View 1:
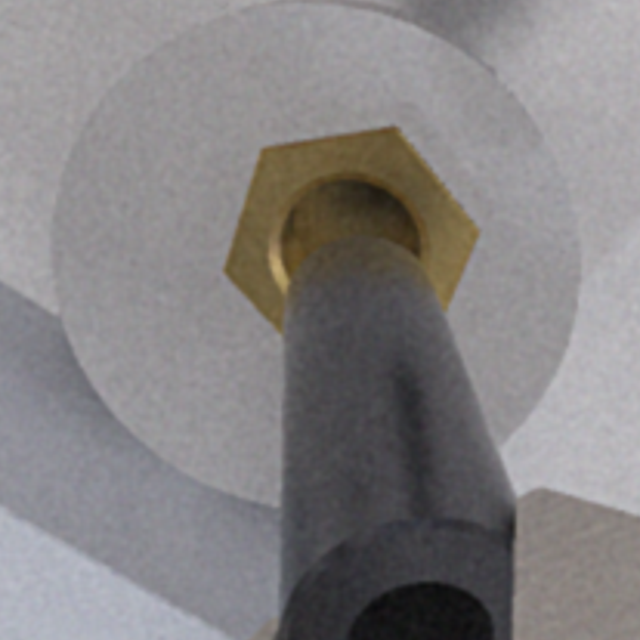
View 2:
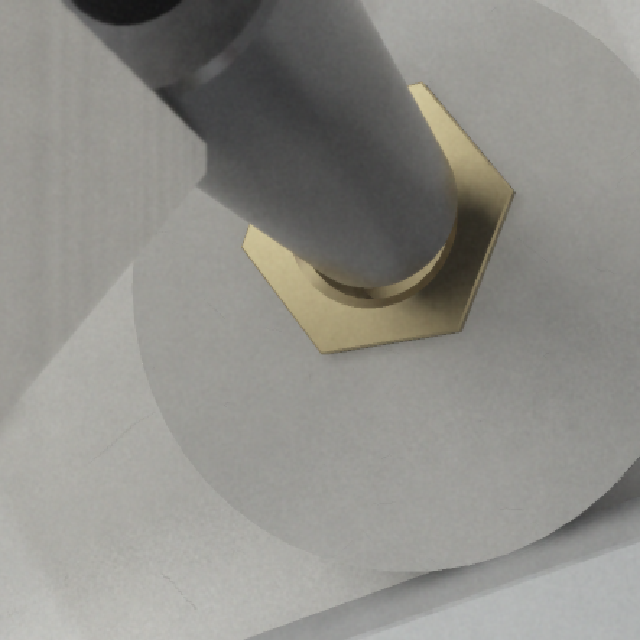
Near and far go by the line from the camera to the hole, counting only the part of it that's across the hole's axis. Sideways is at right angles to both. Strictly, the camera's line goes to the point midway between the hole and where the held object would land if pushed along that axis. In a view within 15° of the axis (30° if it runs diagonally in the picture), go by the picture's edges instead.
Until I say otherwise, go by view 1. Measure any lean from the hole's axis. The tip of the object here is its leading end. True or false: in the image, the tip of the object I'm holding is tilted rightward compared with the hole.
False

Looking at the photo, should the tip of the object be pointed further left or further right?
It should be pointed further right.

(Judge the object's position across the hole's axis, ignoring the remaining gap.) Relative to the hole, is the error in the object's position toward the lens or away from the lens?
Away from the lens

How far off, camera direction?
5 mm too far from the camera.

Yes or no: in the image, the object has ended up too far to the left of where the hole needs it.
No

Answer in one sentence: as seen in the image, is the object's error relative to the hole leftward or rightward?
Its error is rightward.

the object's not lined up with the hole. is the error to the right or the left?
to the right
